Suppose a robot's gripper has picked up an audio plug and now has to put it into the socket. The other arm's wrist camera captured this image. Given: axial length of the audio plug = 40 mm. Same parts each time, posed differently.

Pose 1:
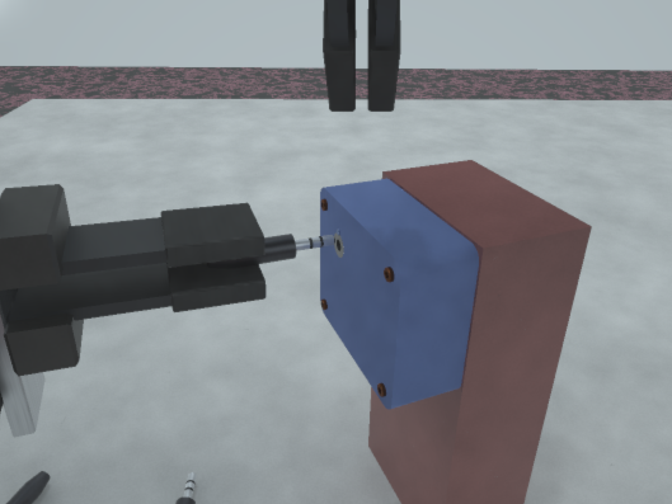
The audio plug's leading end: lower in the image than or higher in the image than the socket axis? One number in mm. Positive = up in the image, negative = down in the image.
2.0
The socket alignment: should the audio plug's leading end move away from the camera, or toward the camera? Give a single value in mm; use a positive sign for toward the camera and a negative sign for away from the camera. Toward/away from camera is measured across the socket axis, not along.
0.8
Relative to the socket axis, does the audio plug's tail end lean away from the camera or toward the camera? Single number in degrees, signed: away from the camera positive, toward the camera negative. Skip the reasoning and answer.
-1
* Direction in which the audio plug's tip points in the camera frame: [0.92, -0.14, 0.37]
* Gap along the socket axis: 1.0 mm

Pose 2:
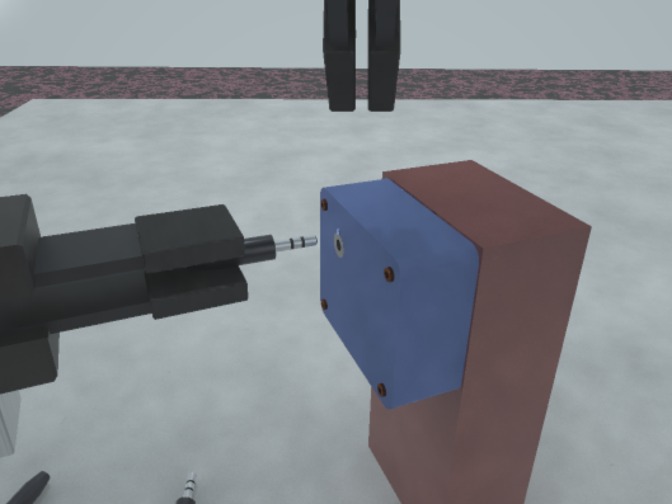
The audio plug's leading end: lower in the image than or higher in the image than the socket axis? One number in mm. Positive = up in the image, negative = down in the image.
2.9
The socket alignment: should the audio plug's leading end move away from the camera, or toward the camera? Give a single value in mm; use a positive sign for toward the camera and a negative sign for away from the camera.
-1.5
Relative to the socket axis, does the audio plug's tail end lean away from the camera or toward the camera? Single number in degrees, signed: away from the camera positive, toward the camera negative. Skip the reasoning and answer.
2
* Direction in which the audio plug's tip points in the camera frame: [0.93, -0.15, 0.32]
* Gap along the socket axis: 7.6 mm

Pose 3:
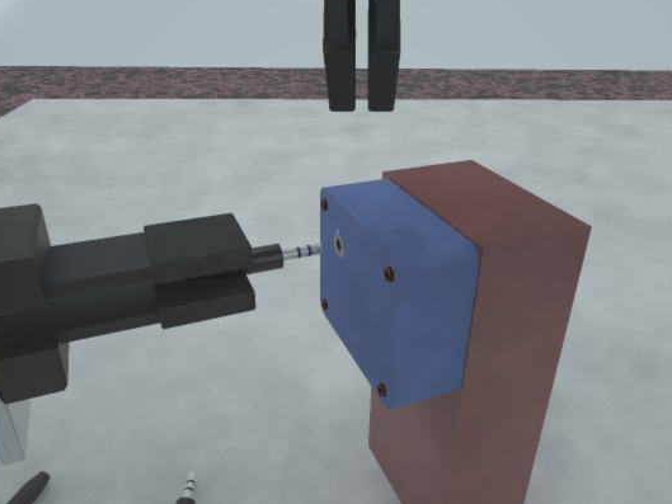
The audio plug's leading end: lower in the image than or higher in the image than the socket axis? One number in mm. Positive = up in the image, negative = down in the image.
0.0
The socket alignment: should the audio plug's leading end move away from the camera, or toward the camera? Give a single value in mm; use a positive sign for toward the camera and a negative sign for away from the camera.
0.0
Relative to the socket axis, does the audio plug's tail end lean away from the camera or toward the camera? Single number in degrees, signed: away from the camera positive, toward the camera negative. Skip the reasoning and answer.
0
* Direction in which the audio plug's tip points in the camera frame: [0.92, -0.16, 0.36]
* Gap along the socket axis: 5.6 mm

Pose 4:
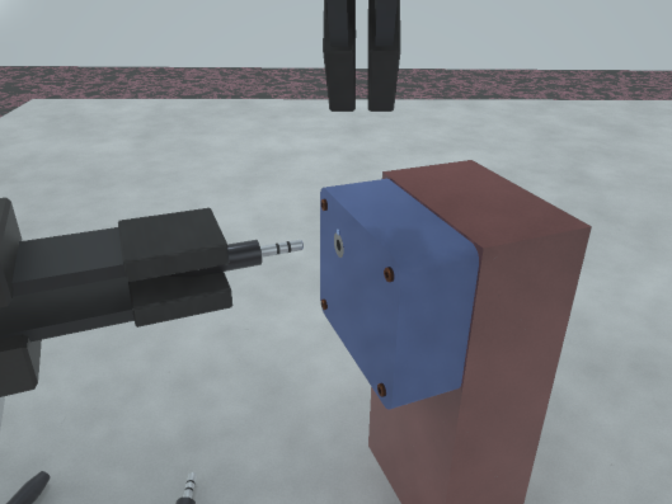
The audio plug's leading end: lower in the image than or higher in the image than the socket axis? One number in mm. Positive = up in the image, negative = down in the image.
2.2
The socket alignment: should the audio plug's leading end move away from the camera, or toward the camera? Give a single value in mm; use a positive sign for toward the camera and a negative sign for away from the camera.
-1.3
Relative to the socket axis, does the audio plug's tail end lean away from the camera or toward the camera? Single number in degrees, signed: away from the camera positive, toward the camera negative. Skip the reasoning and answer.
0
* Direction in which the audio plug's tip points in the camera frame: [0.92, -0.16, 0.36]
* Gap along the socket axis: 12.3 mm

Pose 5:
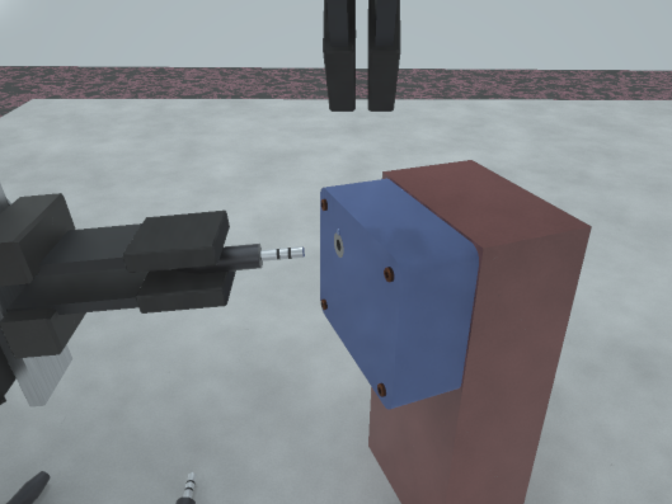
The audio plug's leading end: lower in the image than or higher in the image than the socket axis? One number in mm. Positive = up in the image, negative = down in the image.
-0.2
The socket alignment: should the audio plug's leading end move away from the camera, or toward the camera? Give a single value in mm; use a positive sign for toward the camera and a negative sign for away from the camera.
0.0
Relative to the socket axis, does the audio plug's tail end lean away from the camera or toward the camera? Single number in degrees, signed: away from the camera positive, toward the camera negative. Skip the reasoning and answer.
21
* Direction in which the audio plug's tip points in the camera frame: [1.00, -0.09, -0.01]
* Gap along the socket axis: 11.6 mm

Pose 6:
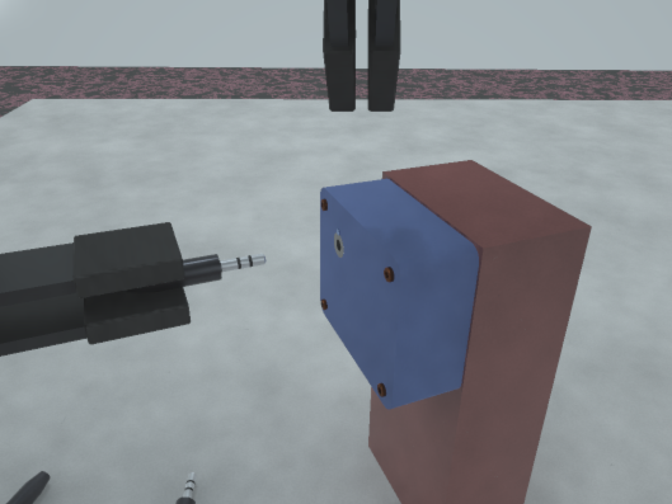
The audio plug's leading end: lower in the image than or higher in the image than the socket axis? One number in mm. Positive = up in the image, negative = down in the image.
0.0
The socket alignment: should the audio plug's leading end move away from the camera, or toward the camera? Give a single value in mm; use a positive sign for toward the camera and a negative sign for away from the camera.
0.0
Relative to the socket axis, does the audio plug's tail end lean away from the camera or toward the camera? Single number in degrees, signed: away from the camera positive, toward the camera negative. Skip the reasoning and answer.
0
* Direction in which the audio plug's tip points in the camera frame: [0.92, -0.16, 0.36]
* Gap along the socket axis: 24.5 mm

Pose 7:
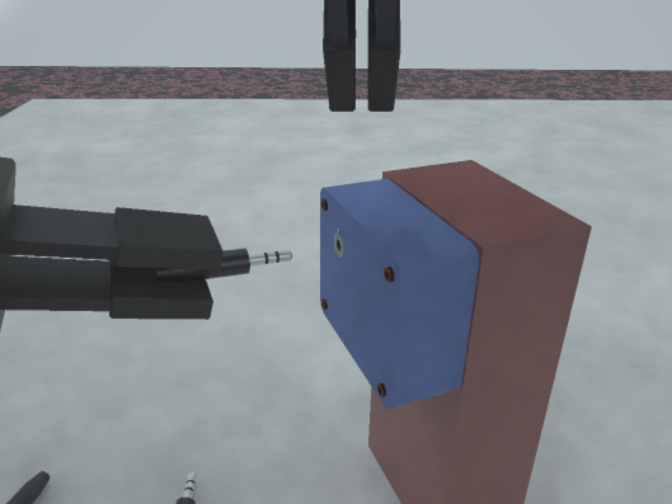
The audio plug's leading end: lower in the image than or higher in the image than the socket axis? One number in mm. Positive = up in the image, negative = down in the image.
-0.4
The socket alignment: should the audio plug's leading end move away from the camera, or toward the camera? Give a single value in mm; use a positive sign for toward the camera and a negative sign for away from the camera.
1.1
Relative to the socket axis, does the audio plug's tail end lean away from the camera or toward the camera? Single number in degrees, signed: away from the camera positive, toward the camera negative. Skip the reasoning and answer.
-2
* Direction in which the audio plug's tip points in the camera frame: [0.92, -0.11, 0.38]
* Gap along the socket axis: 15.9 mm

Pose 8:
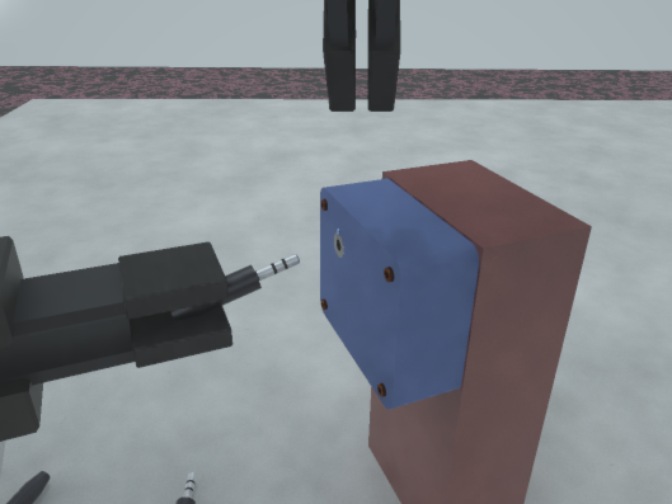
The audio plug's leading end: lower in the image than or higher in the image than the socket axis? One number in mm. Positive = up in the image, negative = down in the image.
-1.7
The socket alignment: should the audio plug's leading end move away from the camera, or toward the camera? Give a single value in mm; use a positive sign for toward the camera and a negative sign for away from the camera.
-2.2
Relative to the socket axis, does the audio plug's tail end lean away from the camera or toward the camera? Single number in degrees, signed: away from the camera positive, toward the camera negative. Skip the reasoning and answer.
6
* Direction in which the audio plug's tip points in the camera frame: [0.89, -0.39, 0.25]
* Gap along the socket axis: 14.6 mm
